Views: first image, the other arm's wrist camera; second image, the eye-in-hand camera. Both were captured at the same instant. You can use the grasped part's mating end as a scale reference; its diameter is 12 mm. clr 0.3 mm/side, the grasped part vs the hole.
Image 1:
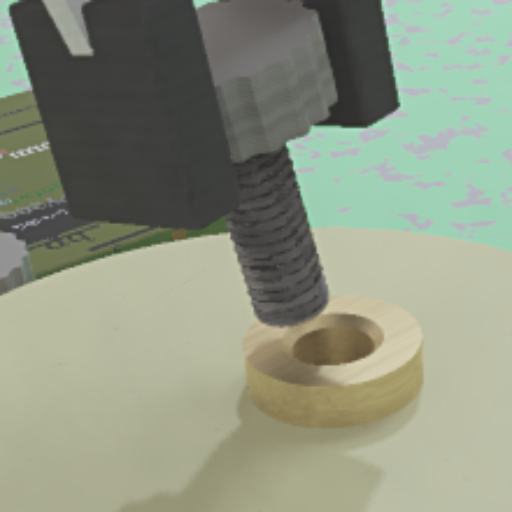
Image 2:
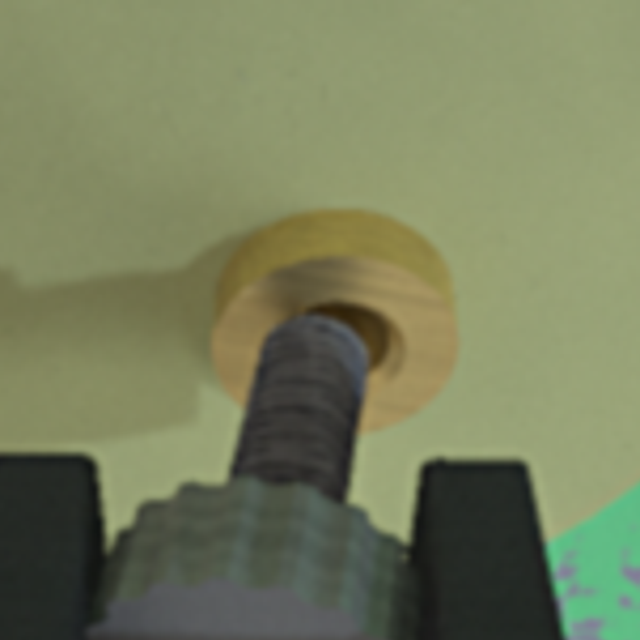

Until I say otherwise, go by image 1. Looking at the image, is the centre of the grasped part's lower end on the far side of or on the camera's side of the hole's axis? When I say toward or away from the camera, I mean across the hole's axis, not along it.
far side
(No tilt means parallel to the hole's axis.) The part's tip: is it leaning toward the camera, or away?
away
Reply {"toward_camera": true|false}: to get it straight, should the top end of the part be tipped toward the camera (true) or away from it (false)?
{"toward_camera": false}
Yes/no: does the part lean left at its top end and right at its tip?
yes
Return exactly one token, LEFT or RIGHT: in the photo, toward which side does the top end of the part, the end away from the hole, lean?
LEFT
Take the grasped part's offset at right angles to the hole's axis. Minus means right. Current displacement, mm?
5 mm
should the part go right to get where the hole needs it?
yes
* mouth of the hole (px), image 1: (332, 338)
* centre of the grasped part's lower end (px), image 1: (293, 306)
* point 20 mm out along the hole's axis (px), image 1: (322, 220)
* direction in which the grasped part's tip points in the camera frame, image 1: [0.16, 0.76, 0.63]
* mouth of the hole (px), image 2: (335, 354)
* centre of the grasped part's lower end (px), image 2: (314, 358)
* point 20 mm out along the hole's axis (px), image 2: (339, 496)
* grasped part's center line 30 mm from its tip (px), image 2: (270, 573)
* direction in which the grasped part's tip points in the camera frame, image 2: [0.16, -0.78, 0.61]
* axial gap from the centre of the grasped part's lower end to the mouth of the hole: 6 mm
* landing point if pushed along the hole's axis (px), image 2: (313, 321)
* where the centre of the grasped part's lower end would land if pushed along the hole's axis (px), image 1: (296, 338)
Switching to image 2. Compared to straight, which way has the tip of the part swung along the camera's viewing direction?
Away from the camera
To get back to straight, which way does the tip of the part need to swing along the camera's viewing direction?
Toward the camera
